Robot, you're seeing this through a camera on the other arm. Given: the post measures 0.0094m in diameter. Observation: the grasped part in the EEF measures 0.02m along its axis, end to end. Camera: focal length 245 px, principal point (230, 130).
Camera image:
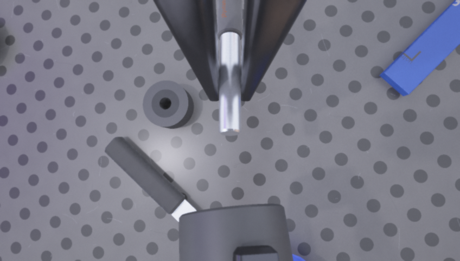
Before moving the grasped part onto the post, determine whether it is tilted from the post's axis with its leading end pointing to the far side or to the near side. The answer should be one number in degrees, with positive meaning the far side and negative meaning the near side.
7

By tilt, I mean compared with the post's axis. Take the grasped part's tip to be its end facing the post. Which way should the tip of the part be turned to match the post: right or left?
Right

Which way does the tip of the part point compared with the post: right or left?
Left
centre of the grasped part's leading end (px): (231, 211)
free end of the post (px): (229, 133)
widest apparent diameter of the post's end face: 19 px
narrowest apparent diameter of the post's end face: 5 px
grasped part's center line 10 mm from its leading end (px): (234, 240)
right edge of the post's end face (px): (239, 133)
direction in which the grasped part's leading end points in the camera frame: [-0.10, -0.92, 0.39]
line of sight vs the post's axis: 75°

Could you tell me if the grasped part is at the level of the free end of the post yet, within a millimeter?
no
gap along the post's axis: 30 mm
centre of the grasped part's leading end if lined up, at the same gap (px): (229, 210)
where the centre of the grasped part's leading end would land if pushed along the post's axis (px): (231, 131)
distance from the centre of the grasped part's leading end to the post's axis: 2 mm
